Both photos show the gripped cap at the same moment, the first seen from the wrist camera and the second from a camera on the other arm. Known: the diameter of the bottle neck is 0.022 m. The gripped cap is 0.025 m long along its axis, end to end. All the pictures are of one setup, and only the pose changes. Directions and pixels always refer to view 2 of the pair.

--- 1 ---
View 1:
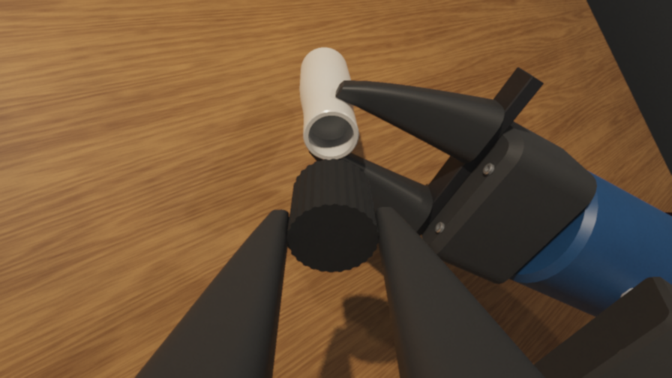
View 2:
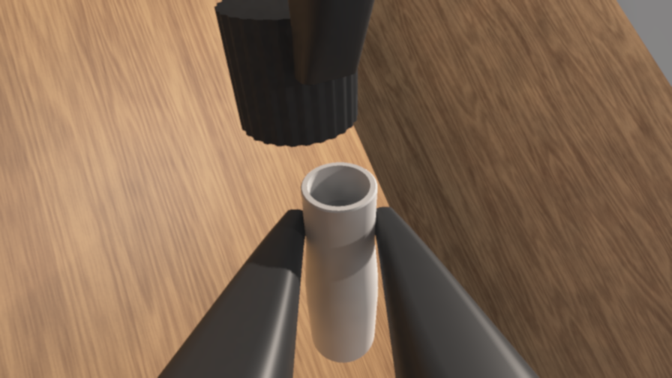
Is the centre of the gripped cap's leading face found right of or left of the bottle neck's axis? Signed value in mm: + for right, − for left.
-9.0
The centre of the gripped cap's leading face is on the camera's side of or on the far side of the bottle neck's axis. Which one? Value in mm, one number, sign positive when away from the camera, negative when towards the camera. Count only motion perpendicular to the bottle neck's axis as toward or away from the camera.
-2.8
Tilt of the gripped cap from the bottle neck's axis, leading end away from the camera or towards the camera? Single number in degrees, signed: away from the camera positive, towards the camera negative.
-2
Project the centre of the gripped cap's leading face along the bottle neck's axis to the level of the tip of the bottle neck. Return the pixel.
(307, 193)
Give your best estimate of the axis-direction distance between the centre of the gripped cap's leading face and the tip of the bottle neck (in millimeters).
24.6 mm

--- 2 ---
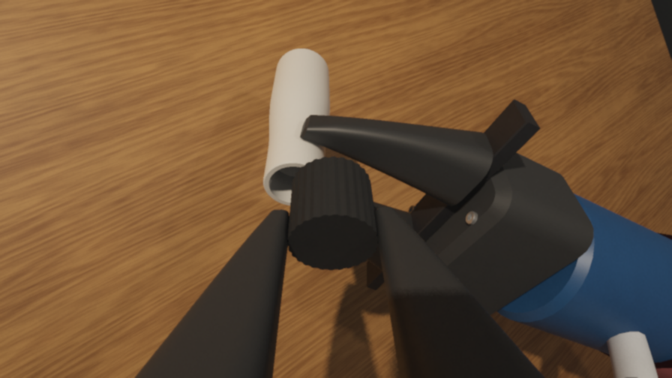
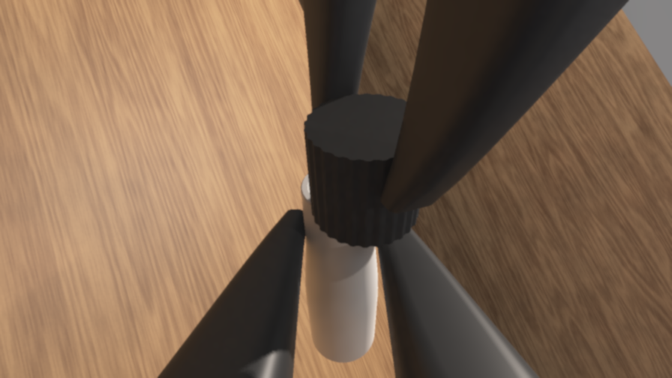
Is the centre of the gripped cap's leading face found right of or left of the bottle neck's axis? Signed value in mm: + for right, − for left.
7.0
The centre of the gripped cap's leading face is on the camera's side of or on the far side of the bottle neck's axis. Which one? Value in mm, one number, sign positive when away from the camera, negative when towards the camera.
-11.0
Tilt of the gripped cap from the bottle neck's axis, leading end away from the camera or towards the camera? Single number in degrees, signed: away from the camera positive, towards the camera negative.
0
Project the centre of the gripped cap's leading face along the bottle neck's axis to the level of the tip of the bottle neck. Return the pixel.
(364, 212)
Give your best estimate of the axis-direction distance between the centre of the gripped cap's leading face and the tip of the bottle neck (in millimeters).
2.0 mm

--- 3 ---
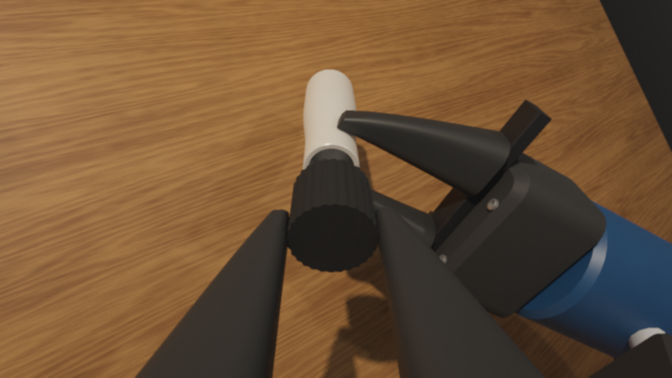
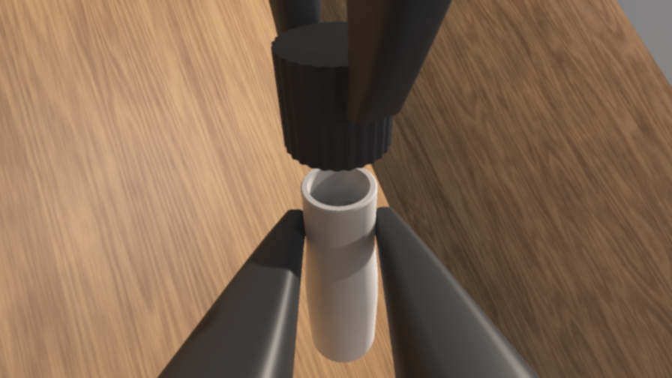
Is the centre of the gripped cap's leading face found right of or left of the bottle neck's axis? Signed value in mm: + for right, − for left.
0.0
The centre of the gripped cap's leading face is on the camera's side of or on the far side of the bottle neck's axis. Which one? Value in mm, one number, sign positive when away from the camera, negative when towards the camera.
0.0
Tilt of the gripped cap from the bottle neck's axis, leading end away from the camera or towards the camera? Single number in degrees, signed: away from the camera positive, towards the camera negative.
0
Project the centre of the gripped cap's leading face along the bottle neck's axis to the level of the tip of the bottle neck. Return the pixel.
(338, 184)
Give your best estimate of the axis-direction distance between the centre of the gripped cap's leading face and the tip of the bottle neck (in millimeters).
15.6 mm

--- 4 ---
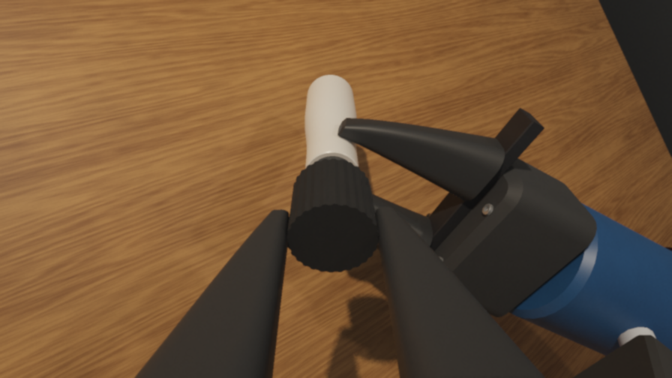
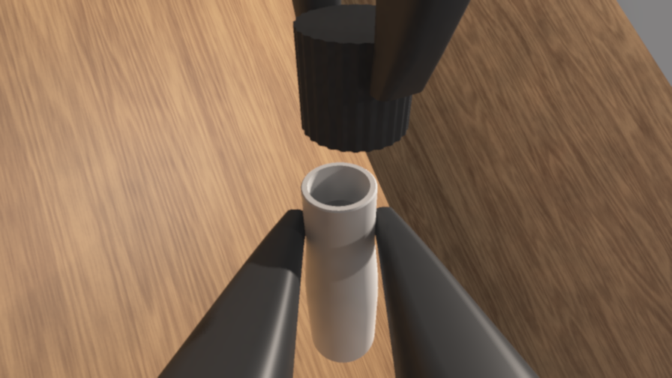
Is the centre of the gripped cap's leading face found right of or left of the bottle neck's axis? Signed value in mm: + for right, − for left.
4.4
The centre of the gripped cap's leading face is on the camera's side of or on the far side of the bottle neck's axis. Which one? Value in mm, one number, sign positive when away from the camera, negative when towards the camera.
2.8
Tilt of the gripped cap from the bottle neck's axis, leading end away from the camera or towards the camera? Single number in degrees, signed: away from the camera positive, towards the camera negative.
0
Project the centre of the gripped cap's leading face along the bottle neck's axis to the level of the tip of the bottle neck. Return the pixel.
(354, 178)
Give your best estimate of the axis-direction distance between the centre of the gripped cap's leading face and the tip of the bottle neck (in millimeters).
18.7 mm

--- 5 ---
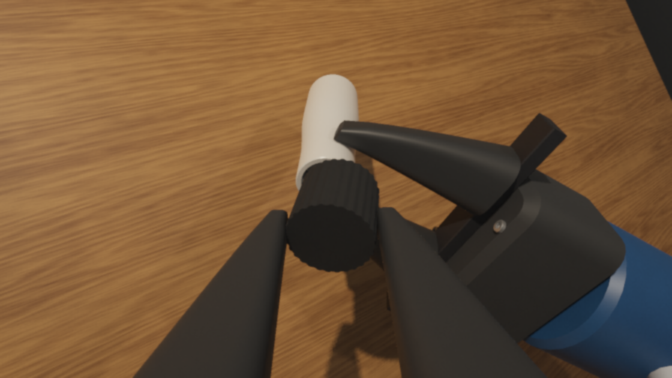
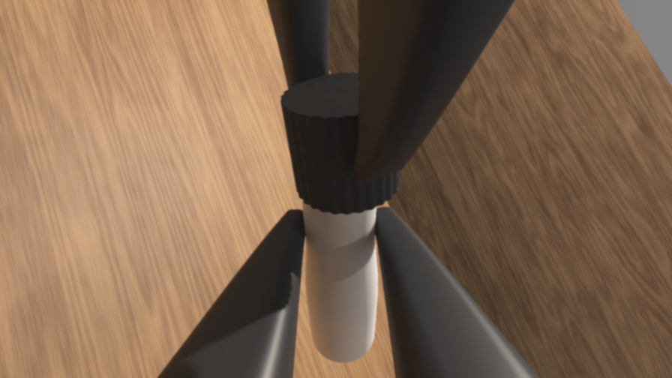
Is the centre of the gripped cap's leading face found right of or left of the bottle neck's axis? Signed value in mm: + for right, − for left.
2.4
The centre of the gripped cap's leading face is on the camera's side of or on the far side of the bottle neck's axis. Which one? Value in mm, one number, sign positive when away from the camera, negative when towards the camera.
-4.9
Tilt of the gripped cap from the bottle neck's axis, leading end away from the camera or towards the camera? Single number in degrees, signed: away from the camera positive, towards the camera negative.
-6
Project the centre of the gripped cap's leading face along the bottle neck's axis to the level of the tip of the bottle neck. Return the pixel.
(347, 196)
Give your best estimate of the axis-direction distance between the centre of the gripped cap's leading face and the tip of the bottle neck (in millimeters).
5.1 mm

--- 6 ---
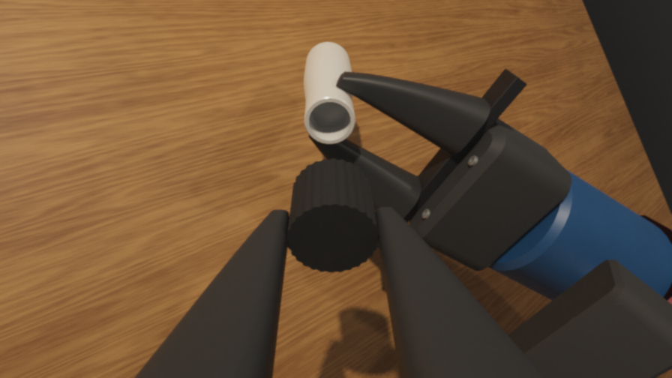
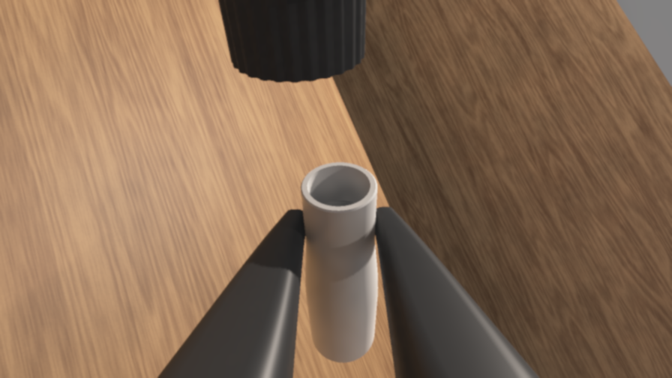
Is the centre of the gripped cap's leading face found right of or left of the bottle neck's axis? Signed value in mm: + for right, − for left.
-7.8
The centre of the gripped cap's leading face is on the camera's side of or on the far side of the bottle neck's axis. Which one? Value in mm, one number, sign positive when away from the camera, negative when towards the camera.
-3.9
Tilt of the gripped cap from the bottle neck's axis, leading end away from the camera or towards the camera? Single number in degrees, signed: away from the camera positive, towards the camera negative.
0
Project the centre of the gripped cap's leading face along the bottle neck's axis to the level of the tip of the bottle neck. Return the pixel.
(311, 195)
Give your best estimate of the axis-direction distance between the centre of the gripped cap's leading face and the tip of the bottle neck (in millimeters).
39.6 mm
